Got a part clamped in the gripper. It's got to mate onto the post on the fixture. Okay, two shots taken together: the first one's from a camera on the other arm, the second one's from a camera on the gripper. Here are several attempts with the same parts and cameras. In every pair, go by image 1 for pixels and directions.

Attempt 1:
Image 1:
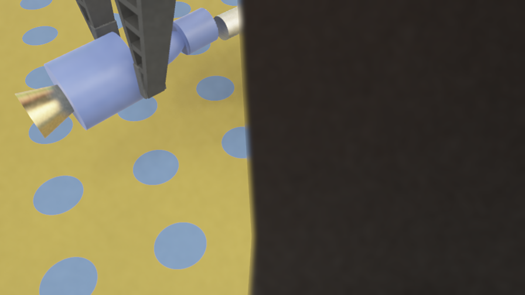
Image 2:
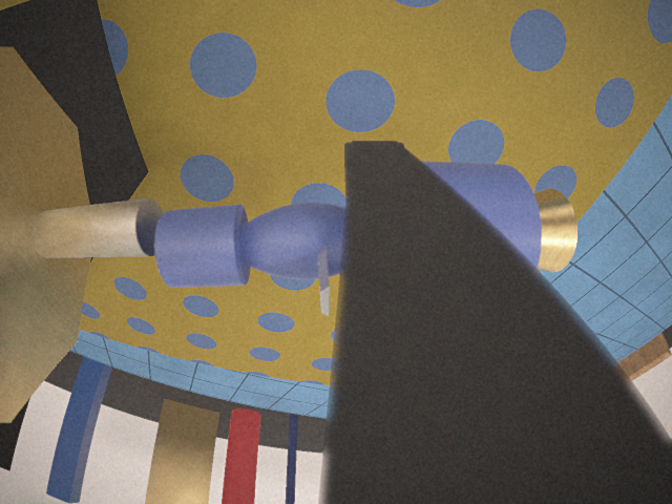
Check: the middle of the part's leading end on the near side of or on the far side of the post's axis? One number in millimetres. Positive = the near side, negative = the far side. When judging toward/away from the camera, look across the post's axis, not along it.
-5

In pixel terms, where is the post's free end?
(220, 28)

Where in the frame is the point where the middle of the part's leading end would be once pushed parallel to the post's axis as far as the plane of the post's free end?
(213, 21)

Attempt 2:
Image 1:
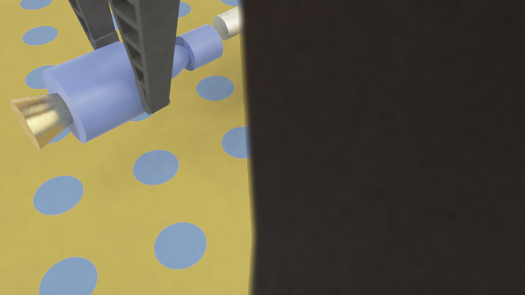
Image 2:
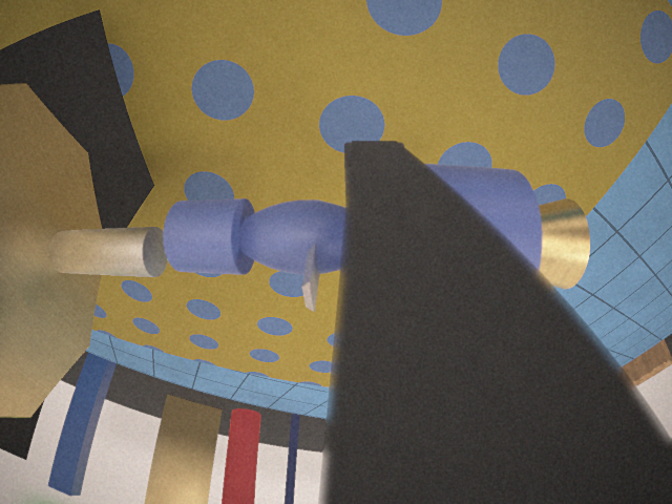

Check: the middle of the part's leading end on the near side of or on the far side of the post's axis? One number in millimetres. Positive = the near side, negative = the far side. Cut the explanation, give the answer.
0

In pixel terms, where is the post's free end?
(220, 28)

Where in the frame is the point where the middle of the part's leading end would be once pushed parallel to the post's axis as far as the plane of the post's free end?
(223, 35)
